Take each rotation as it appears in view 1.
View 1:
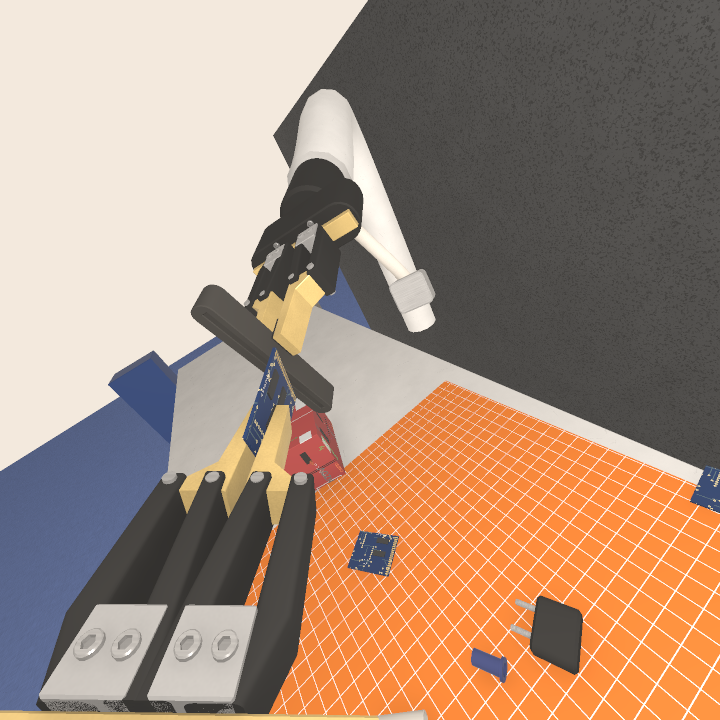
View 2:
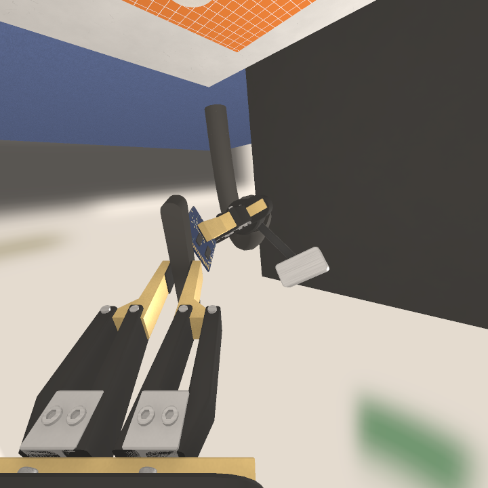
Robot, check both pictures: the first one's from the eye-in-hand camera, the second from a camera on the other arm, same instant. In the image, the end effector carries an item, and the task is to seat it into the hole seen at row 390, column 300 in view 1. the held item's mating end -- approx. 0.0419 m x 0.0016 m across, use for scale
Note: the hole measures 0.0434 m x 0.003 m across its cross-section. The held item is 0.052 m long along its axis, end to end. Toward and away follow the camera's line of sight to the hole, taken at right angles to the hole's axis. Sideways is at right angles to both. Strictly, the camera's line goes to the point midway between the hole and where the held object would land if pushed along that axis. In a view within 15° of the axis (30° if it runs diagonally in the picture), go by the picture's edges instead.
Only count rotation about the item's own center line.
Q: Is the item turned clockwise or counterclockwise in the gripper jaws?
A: Counterclockwise
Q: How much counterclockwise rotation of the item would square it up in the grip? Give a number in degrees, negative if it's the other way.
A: -6
